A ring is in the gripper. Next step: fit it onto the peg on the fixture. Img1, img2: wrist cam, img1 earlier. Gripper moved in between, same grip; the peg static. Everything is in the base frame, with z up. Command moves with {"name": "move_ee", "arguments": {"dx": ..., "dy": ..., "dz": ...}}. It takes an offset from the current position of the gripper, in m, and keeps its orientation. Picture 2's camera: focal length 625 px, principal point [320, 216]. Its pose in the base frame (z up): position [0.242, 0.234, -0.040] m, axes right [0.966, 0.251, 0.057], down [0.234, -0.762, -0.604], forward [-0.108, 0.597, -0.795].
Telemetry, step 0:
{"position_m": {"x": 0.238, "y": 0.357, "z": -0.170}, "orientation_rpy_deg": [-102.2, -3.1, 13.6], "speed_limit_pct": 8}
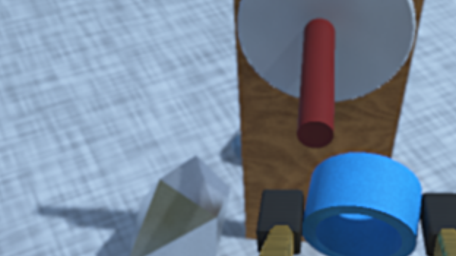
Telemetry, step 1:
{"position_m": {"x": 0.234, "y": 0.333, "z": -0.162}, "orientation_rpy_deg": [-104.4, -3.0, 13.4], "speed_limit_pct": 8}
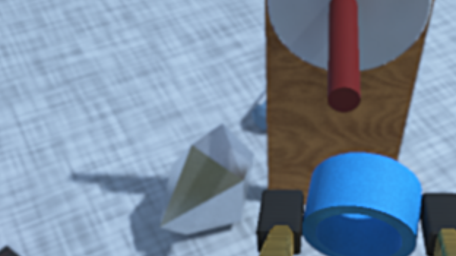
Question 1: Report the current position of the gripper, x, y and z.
{"x": 0.234, "y": 0.333, "z": -0.162}
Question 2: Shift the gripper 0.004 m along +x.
{"name": "move_ee", "arguments": {"dx": 0.004, "dy": 0.000, "dz": 0.000}}
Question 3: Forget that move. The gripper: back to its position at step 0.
{"name": "move_ee", "arguments": {"dx": 0.004, "dy": 0.024, "dz": -0.008}}
